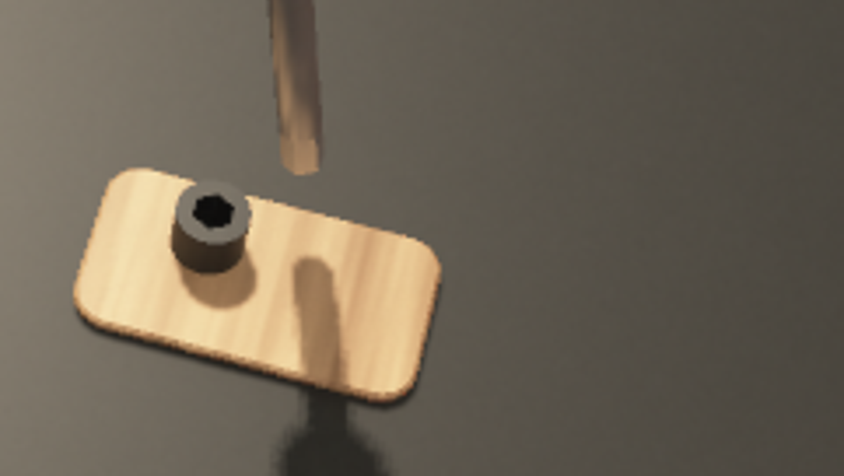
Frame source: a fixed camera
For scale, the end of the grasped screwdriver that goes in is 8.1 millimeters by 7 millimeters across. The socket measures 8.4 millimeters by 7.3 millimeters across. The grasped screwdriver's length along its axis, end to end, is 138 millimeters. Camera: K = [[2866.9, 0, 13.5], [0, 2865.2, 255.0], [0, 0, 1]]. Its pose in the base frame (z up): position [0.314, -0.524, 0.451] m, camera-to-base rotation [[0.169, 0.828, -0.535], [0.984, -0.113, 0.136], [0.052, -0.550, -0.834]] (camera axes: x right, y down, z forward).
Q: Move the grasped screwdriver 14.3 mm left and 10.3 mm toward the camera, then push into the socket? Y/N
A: No. Tilt the grasped screwdriver's top 11 deg right and 4 deg toward the camera, pivoting on its tip. Roll it 5 deg counterclockwise, as seen from its top. Then make that move, and push it straight in.
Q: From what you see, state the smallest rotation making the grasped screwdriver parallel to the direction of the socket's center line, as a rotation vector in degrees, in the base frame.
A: [-9, 8, 0]
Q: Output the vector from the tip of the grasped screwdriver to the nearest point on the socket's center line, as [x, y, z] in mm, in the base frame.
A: [4.1, -17.1, 0.0]
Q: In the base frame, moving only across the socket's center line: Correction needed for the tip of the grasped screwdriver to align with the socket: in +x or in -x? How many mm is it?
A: +x, 4.1 mm
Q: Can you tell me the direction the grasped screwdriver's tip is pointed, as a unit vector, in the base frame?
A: [0.13, 0.16, -0.98]
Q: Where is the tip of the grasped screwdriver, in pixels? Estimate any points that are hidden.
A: (303,161)
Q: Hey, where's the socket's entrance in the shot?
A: (213,211)
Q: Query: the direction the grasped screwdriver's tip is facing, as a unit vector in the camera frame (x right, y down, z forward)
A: [0.13, 0.63, 0.77]
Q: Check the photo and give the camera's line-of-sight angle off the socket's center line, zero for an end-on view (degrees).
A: 35 deg
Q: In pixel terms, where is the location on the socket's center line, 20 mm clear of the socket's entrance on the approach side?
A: (225,149)
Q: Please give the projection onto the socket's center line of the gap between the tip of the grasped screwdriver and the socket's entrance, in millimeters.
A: 7.1 mm
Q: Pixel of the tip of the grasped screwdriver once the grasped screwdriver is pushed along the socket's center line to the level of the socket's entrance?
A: (298,183)
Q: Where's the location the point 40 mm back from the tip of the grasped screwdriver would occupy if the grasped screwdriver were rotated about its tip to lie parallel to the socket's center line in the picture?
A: (334,28)
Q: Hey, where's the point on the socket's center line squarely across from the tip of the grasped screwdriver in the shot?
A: (217,189)
